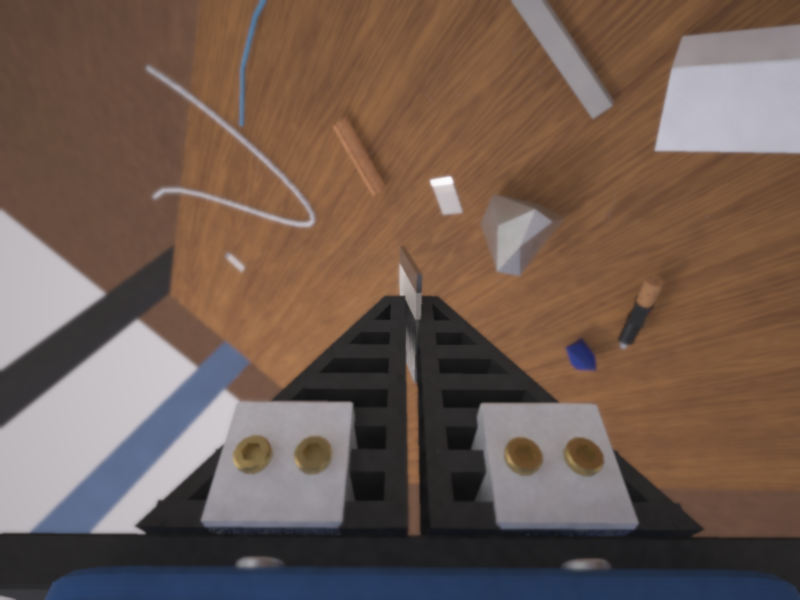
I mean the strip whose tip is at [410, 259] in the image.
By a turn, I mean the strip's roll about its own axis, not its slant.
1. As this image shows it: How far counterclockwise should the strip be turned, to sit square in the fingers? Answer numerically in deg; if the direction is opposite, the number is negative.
-12

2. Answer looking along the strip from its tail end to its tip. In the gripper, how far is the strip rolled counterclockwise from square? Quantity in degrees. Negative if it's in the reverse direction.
-12
